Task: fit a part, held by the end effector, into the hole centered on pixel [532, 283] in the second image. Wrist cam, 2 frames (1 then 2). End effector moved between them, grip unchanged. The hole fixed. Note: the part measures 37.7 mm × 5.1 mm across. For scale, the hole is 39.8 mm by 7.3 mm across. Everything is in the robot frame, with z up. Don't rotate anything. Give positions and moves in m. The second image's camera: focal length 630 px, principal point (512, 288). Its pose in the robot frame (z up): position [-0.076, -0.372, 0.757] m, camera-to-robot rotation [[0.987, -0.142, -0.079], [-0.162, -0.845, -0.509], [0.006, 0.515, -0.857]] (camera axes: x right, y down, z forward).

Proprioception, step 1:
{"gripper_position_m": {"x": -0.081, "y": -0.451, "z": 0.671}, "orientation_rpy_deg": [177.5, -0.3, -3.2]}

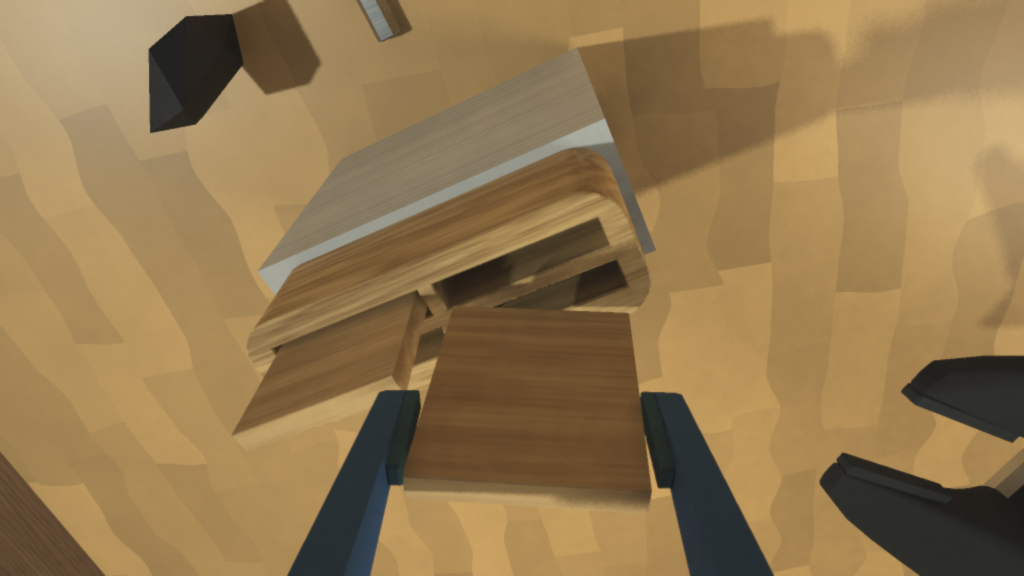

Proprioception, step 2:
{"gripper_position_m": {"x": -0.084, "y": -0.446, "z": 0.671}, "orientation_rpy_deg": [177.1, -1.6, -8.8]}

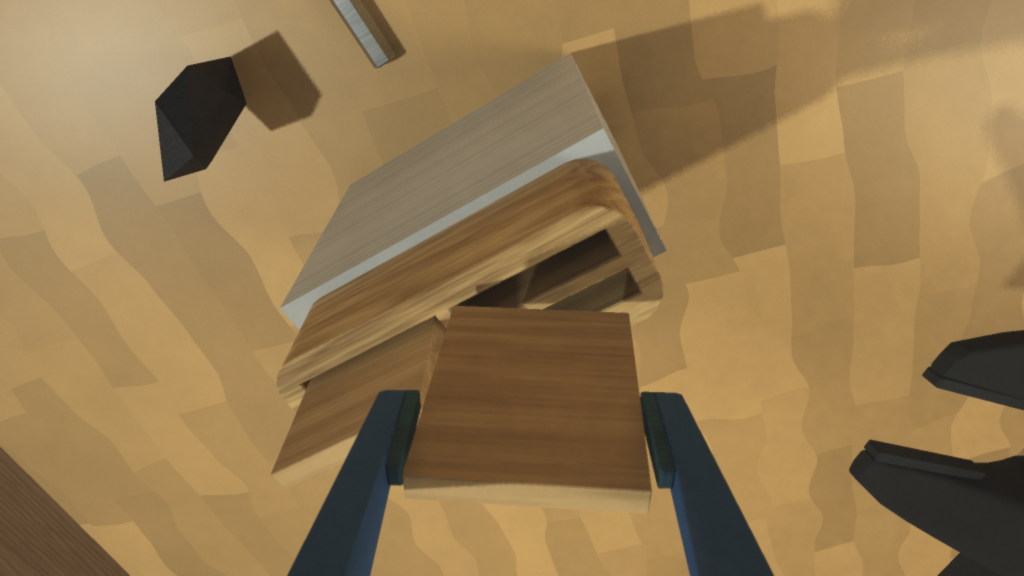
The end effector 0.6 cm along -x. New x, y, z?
{"x": -0.090, "y": -0.446, "z": 0.671}

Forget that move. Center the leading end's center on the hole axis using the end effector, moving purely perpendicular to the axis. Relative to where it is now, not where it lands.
{"x": -0.001, "y": 0.004, "z": 0.000}

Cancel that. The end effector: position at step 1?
{"x": -0.081, "y": -0.451, "z": 0.671}
